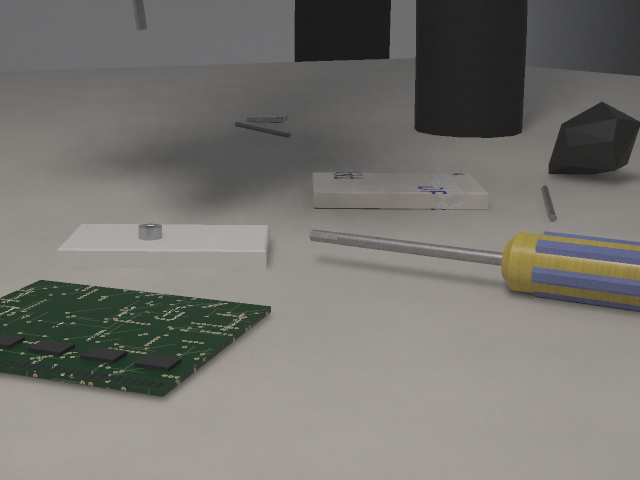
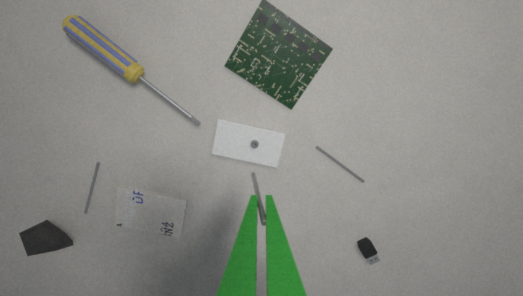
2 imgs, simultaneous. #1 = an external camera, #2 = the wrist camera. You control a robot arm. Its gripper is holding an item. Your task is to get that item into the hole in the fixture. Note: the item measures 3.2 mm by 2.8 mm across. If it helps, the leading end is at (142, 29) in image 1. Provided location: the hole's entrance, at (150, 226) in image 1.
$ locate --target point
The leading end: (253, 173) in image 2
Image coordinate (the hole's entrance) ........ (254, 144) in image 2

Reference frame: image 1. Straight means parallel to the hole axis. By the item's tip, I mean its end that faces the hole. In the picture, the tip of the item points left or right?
right
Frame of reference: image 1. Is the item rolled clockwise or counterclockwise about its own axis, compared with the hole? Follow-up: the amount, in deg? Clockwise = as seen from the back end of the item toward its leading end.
Can't tell exactly from this view: probably between 14° clockwise and 31° counterclockwise. A closer look or another angle would help.
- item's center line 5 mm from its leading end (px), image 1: (139, 13)
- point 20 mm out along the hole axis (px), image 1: (148, 166)
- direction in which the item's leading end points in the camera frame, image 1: [0.10, 0.96, 0.27]
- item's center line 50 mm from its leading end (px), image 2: (261, 209)
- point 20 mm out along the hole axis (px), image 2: (253, 151)
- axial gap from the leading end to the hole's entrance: 63.4 mm
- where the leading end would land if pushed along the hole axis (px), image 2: (255, 145)
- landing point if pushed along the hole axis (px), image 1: (147, 225)
